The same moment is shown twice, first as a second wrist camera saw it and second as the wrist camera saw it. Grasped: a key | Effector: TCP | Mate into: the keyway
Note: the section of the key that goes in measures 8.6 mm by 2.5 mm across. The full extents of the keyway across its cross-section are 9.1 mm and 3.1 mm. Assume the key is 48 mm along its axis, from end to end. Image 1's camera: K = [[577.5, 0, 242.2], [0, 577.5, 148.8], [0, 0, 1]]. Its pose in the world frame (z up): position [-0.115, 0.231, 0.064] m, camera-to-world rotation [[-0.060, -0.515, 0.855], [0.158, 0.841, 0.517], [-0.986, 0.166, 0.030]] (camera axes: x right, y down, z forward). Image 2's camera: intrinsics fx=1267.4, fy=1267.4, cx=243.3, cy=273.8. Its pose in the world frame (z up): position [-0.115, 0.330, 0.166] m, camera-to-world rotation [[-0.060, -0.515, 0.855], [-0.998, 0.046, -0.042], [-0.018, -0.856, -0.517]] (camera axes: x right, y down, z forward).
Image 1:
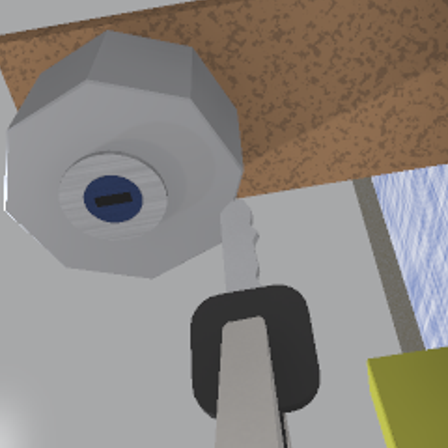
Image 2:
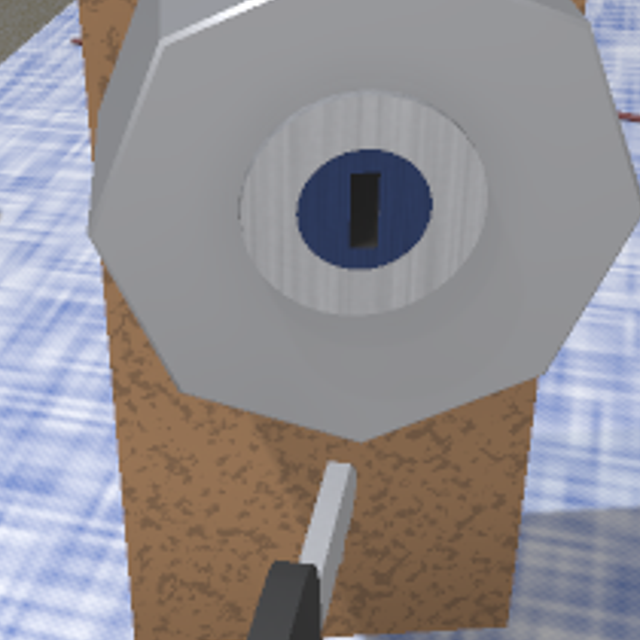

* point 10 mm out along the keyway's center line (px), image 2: [378, 258]
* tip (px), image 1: [237, 203]
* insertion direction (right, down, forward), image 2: [-0.06, -0.51, 0.86]
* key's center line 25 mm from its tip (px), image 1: [247, 298]
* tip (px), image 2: [344, 476]
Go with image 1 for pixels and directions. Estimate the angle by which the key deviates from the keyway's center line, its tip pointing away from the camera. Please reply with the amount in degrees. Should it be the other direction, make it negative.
-17
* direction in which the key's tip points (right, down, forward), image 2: [0.24, -0.49, 0.84]
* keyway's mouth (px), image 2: [364, 211]
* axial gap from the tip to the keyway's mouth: 6.8 mm
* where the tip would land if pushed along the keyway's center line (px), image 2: [337, 438]
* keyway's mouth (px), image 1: [113, 199]
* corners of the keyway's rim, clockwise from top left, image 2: [351, 173], [380, 172], [377, 247], [348, 248]
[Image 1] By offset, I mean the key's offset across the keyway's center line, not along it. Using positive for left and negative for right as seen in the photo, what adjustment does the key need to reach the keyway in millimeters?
+30.0 mm
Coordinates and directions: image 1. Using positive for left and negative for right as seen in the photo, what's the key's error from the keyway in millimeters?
-30.0 mm
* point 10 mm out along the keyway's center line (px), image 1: [107, 224]
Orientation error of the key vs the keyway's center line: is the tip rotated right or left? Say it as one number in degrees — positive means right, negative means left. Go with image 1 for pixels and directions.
-4
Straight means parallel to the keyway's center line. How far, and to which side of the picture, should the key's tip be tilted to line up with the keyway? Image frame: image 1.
4° to the right
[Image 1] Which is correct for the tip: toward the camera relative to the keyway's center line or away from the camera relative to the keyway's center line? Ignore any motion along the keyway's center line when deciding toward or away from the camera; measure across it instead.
toward
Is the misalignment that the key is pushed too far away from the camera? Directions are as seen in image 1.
No
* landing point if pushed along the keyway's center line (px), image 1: [236, 186]
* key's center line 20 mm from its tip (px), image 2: [311, 600]
